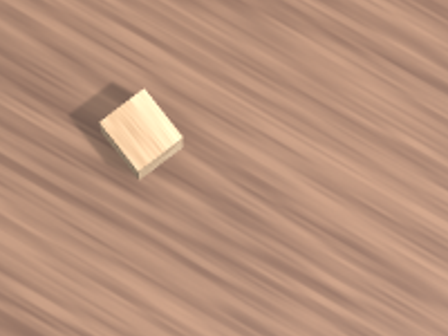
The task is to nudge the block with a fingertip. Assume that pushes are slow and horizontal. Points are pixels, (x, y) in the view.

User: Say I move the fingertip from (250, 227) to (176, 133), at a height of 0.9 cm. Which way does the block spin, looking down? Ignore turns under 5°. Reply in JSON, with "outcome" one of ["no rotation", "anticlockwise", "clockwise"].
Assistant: {"outcome": "anticlockwise"}

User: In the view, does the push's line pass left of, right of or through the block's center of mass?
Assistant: Right of it

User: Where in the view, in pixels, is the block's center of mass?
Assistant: (141, 134)
